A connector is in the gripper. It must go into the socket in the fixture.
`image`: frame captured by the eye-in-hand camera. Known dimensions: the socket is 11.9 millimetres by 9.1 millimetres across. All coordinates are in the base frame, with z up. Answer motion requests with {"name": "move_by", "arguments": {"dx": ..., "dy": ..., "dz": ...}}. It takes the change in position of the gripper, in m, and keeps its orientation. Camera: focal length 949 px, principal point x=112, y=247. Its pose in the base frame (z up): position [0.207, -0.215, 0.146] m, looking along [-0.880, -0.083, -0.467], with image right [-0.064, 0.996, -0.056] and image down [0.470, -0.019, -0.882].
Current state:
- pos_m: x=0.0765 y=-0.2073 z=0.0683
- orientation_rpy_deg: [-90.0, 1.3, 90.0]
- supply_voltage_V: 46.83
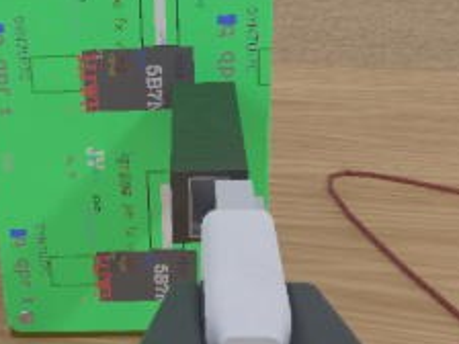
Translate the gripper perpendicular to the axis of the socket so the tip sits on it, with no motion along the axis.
{"name": "move_by", "arguments": {"dx": 0.0000, "dy": -0.0042, "dz": -0.0017}}
